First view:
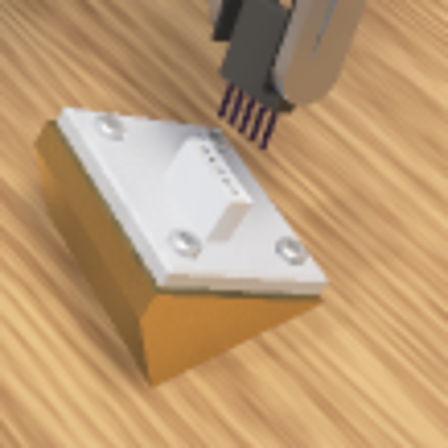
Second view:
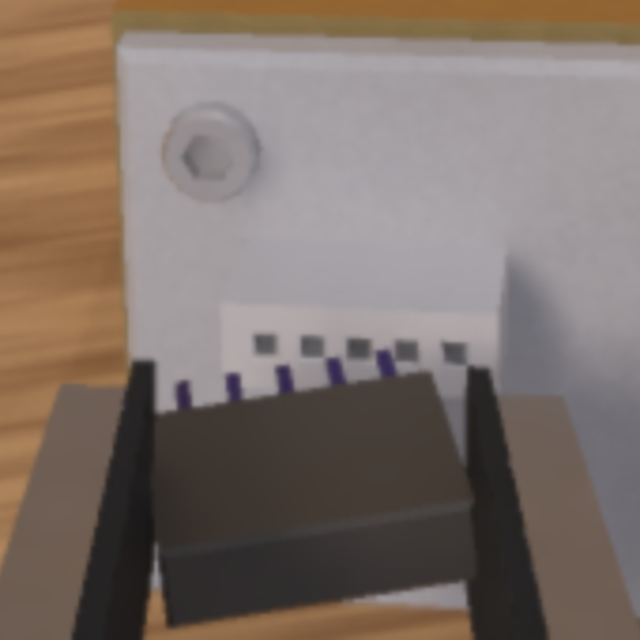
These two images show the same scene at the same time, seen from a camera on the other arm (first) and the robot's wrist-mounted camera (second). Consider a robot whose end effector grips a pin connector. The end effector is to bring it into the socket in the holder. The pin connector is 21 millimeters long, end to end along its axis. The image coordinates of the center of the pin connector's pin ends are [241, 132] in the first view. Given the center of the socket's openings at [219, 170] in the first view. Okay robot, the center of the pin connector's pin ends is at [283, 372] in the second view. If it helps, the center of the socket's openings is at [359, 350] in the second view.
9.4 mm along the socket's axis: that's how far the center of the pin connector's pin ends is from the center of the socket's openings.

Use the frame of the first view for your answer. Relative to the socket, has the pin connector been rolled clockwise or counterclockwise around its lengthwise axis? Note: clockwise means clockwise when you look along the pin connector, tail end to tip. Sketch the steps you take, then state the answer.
Across its tip, its midline runs from [218, 116] to [264, 149]
Matched to the socket, that would run from [221, 116] to [261, 149]
So it's rolled about 6° counterclockwise
Final answer: Counterclockwise
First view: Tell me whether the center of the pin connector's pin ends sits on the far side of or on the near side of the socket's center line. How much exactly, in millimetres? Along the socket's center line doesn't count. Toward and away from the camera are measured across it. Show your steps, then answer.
The first view: tip at [241, 132], socket at [219, 170]
The second view: tip at [283, 372], socket at [359, 350]
Let g be the gap along the axis, d the offset away from the first view's camera, and s the offset to the right in the first view
s ≈ -0.3 mm
In the first view it looks 6.5 mm out along the axis: 0.9 g + 0.44 d = 6.5
In the second view it looks -3.5 mm across the axis (right is positive): 0.83 d - 0.56 s = -3.5
Solving: g = 9.4 mm, d = -4.4 mm
Final answer: 4.4 mm to the near side
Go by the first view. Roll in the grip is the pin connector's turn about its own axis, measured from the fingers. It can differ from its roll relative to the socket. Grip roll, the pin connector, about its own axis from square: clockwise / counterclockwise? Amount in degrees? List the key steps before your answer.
Across its tip, its midline runs from [218, 116] to [264, 149]
Square in the fingers, that would run from [222, 116] to [260, 149]
So it's rolled about 8° counterclockwise
Final answer: 8° counterclockwise
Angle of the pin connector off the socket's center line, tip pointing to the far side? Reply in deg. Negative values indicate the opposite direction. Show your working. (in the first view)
If it were straight, the pin connector would be seen about 65° from end-on
It's seen about 71° from end-on
Its tail end leans 71 - 65 = 6° to the far side, so its tip points to the near side
Final answer: -6
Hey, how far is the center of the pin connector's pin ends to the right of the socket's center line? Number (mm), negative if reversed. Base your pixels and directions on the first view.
-0.3
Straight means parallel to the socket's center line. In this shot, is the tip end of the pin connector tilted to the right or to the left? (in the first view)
It's tilted to the right.
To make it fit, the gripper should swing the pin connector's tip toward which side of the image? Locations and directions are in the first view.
Left
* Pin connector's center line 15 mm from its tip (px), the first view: [272, 42]
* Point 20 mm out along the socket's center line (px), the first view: [283, 69]
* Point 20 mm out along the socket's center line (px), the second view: [312, 555]
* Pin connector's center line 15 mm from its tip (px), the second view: [310, 508]
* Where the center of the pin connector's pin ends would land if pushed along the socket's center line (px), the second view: [307, 288]
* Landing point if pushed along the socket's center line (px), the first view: [211, 179]
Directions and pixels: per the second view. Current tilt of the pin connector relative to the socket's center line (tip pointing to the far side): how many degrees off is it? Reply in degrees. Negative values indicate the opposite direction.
8
